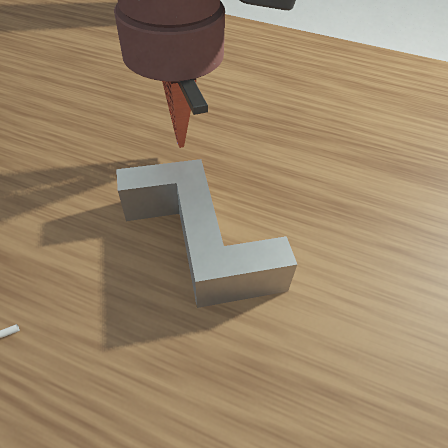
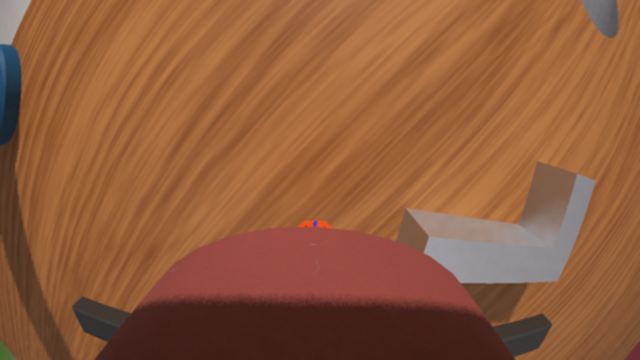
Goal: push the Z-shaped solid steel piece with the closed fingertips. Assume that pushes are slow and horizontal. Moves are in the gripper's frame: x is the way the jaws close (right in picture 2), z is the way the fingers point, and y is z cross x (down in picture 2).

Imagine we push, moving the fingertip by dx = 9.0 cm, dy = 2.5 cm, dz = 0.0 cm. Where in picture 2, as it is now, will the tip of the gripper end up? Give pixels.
(474, 267)

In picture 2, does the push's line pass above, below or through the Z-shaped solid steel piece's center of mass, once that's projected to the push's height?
Below it

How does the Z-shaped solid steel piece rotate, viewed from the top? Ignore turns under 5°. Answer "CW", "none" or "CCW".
CCW
